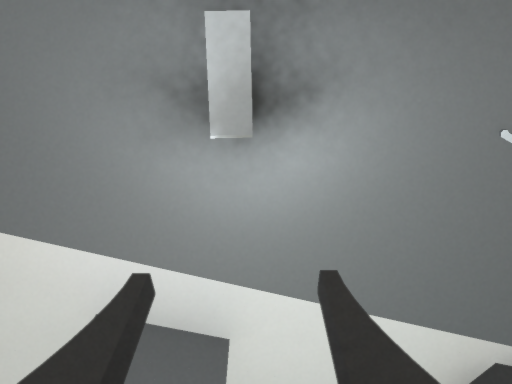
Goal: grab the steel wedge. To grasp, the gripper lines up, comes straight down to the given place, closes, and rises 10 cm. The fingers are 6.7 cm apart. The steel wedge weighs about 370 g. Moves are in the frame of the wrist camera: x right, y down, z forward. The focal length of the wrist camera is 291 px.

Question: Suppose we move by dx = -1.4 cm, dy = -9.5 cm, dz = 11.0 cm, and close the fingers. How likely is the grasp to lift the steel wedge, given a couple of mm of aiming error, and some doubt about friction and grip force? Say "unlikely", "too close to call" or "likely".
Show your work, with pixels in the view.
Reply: Open fingertips: [184, 117] and [270, 116]
Their height above the table: 2.1 cm
Way in: clear.
The fingers overlap it by 0.9 cm from their tips.
Width at the pads: 3.2 cm
Once gripped, the pads press on it head-on.
Weight: about 370 g
Center of mass: [231, 91], 1.7 cm horizontally from the middle of where it's gripped
The pads can hold that.
Answer: likely
